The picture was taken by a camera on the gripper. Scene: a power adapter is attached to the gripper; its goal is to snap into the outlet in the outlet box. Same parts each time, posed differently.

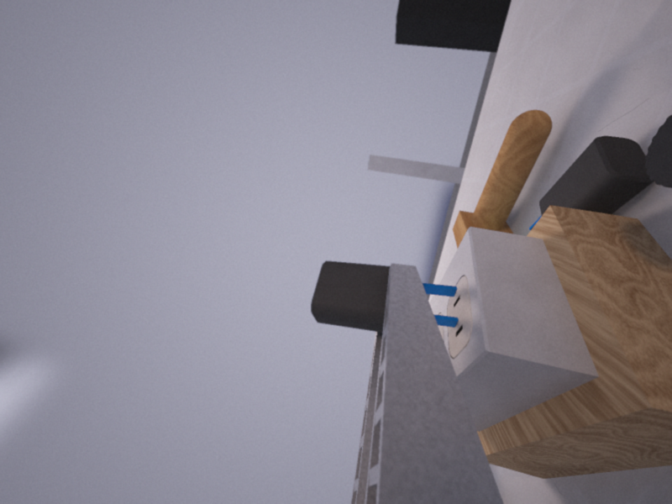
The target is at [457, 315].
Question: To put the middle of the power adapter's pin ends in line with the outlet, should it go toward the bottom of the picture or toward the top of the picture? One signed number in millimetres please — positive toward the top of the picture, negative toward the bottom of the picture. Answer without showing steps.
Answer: -3.2
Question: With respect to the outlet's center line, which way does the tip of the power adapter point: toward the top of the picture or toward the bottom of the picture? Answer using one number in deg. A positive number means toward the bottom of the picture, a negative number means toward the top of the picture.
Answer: -6
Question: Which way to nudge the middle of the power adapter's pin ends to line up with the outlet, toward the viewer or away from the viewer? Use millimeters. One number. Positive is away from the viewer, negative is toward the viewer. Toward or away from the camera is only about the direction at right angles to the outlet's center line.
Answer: -0.6

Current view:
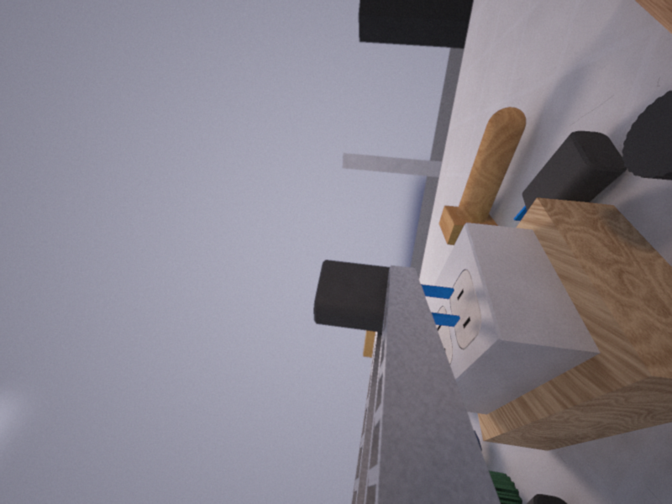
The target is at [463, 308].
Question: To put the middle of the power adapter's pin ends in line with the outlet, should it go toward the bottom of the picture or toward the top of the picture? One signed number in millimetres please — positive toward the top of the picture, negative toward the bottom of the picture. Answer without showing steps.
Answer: 0.0
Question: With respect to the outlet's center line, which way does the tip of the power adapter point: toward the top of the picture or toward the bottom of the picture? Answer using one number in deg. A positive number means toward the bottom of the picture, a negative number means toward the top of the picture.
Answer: 0
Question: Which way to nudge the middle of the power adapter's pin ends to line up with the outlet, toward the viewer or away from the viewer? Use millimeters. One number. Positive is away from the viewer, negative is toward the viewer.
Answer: 0.0

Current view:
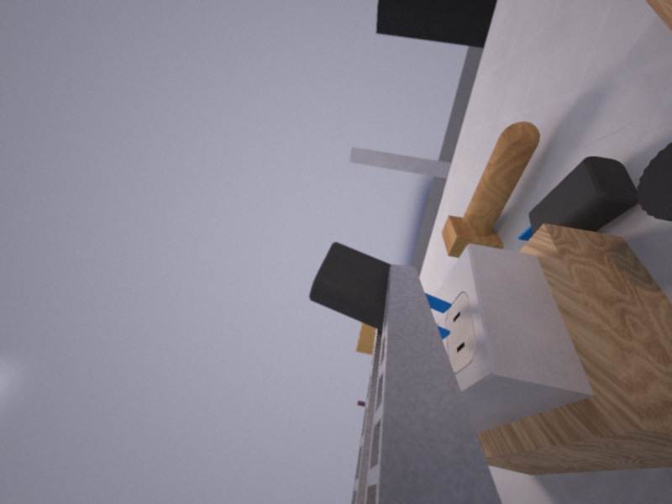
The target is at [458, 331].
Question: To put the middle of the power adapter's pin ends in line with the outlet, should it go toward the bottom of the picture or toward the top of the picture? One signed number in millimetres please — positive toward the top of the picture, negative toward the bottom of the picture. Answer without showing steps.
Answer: -2.7
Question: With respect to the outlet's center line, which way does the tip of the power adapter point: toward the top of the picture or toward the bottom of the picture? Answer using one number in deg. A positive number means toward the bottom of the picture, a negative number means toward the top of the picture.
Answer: 12
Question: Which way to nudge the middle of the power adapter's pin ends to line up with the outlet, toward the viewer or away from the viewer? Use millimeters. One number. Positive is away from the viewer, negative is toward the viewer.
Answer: -1.8

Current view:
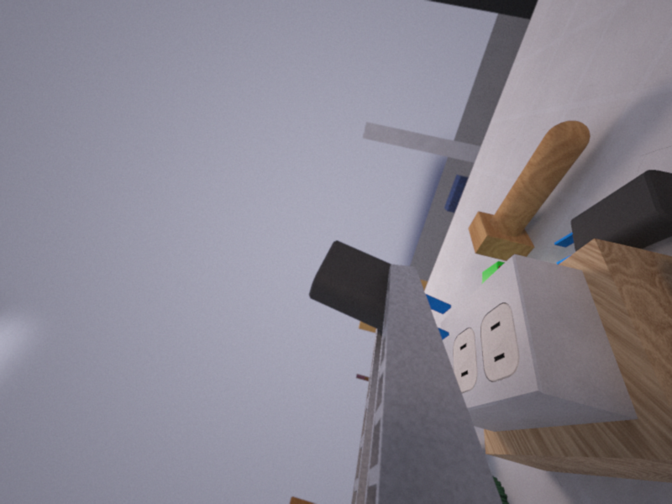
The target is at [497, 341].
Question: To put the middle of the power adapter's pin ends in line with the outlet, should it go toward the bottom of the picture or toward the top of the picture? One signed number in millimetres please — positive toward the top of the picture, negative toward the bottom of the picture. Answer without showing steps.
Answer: -1.9
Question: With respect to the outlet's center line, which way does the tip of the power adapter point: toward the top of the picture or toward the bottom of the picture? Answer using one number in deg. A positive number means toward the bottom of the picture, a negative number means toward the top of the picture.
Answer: 10
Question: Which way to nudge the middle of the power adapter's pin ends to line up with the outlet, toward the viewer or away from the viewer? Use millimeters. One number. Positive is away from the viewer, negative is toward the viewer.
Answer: 1.5

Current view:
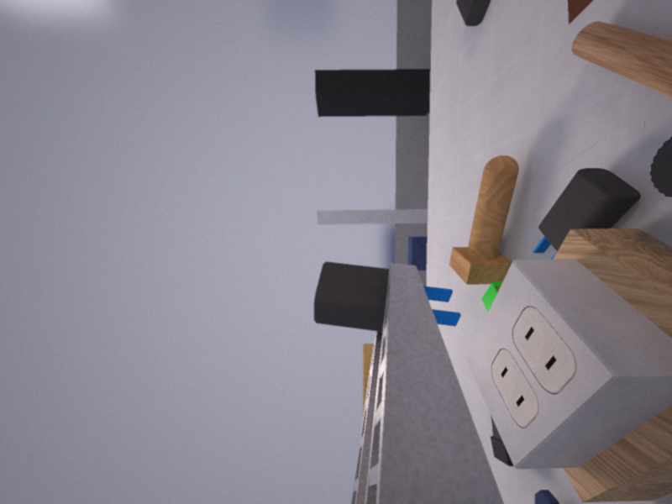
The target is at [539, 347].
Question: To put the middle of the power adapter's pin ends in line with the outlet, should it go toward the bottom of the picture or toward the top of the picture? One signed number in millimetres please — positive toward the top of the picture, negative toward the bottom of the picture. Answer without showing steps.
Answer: -15.5
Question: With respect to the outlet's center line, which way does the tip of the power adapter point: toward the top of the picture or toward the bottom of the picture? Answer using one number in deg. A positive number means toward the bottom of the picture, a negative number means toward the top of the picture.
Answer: 8
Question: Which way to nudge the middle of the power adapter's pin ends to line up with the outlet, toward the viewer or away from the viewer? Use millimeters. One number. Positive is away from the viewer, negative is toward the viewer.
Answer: -1.0

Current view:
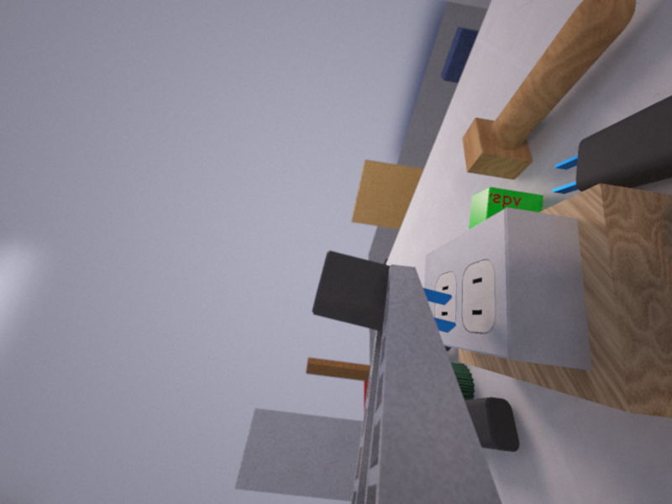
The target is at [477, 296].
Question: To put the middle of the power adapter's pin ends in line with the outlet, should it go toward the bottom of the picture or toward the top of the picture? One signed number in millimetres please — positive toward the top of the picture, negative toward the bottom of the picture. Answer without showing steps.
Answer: 8.3
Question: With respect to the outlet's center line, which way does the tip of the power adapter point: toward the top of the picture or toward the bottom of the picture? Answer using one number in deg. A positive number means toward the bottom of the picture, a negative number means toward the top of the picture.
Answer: 6
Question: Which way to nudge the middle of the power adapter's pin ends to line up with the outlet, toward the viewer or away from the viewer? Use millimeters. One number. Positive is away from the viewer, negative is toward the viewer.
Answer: -1.8

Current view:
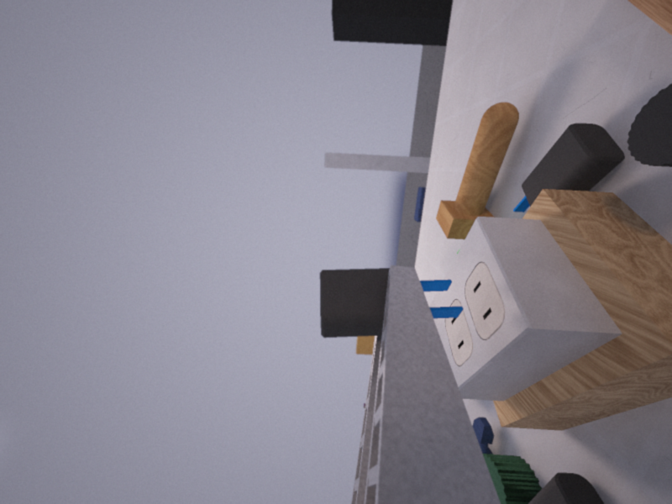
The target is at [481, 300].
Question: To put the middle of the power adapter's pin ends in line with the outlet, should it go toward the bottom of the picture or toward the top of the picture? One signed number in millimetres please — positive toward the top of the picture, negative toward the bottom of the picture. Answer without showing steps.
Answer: -0.1
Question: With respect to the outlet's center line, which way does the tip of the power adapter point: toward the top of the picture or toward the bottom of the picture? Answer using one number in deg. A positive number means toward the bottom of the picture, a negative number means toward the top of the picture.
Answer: -5
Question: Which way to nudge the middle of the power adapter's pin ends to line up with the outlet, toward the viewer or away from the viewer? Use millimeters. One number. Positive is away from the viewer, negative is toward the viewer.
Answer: 0.1

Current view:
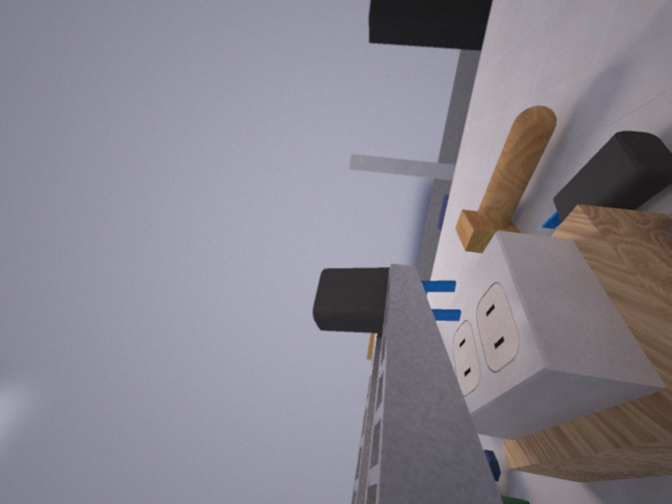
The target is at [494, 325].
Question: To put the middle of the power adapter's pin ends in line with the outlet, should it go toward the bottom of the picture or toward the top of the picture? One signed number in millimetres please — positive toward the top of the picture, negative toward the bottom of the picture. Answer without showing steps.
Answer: -7.2
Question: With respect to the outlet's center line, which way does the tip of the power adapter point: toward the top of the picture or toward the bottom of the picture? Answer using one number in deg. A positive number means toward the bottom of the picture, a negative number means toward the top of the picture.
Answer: -8
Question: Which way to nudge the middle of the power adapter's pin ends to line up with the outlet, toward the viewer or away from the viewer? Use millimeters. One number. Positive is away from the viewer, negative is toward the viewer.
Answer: -4.5
